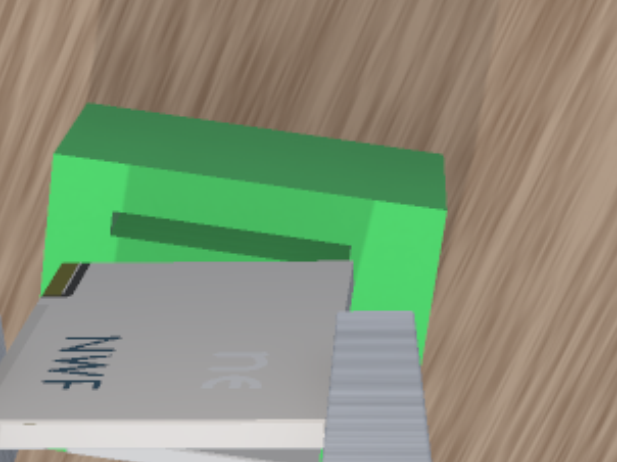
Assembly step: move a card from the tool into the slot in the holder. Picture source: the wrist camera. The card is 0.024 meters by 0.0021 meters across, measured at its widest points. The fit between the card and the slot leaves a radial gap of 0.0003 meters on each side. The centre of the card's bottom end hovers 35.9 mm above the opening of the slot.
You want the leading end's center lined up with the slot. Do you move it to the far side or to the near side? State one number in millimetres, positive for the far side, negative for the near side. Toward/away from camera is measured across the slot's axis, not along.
+9.4

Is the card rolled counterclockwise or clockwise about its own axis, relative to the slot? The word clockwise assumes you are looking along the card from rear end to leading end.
counterclockwise

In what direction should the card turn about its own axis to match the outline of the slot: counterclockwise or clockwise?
clockwise

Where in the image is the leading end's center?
(208, 273)

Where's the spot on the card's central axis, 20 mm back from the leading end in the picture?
(172, 366)

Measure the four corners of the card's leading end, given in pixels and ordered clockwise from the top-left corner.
(62, 262), (353, 260), (354, 284), (64, 286)

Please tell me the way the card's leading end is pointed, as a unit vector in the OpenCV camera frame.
[0.05, -0.32, 0.95]

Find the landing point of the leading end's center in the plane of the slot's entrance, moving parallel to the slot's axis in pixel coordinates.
(245, 153)

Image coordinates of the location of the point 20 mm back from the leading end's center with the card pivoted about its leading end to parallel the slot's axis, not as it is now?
(179, 366)

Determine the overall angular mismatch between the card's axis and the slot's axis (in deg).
1
